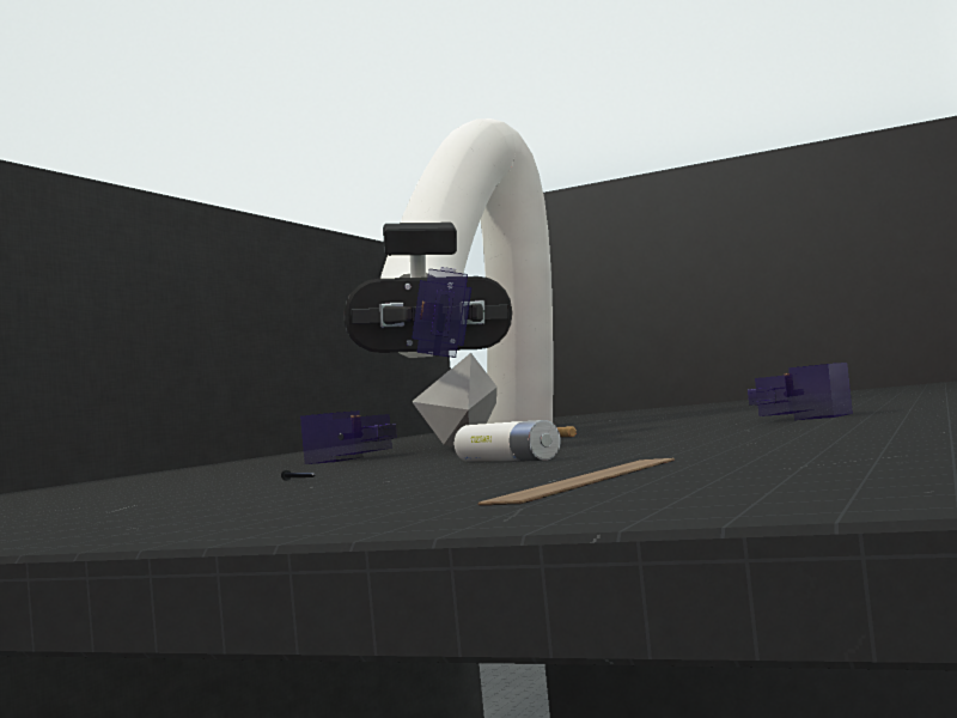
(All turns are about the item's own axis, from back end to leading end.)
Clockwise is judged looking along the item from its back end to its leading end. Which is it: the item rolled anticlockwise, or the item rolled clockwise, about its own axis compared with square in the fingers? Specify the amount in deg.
Anticlockwise, 10°
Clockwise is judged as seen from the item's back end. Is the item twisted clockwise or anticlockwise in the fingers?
Anticlockwise
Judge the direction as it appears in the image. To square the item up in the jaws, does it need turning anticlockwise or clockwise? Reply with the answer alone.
Anticlockwise
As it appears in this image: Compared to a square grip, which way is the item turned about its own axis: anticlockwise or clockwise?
Clockwise
